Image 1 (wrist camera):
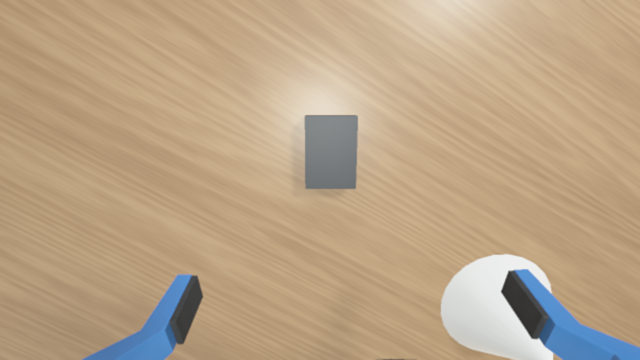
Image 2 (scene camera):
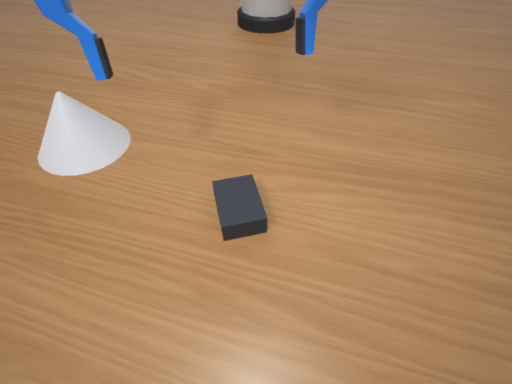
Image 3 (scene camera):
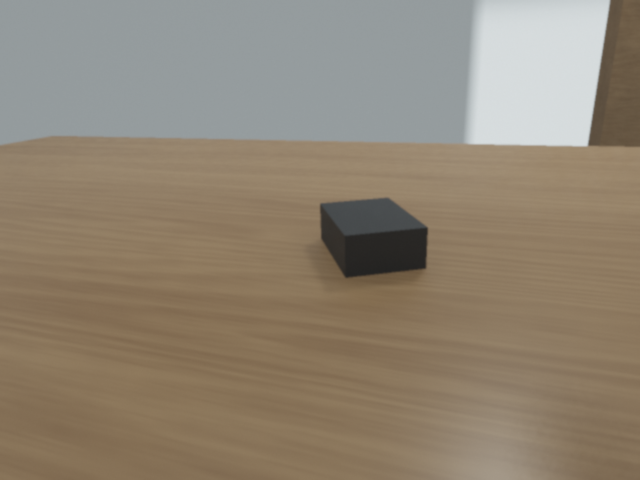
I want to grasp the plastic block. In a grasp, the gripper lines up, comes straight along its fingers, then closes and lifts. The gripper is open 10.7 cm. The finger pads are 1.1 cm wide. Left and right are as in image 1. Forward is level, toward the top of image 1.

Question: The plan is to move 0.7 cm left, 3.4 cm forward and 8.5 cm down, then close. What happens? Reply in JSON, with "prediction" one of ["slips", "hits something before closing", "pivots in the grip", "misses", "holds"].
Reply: {"prediction": "holds"}

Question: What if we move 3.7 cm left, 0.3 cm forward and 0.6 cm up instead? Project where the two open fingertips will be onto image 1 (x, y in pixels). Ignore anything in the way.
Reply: (82, 288) and (403, 283)
